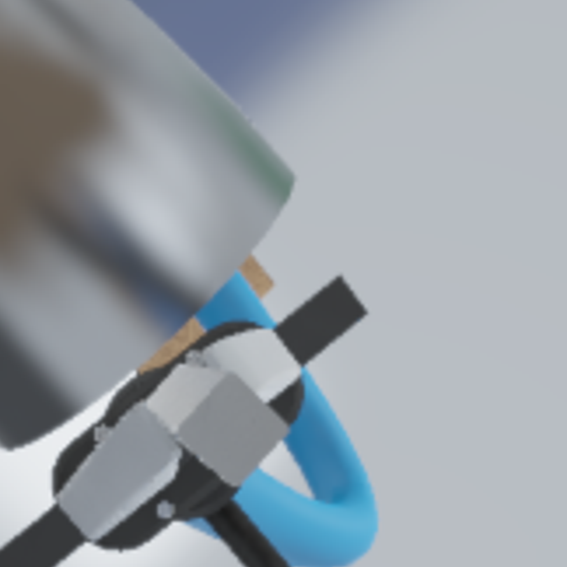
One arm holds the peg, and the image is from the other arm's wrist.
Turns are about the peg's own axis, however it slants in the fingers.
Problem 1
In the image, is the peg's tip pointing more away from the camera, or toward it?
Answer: toward
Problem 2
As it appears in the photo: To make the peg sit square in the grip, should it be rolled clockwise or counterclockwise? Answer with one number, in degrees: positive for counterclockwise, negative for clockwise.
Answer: -9
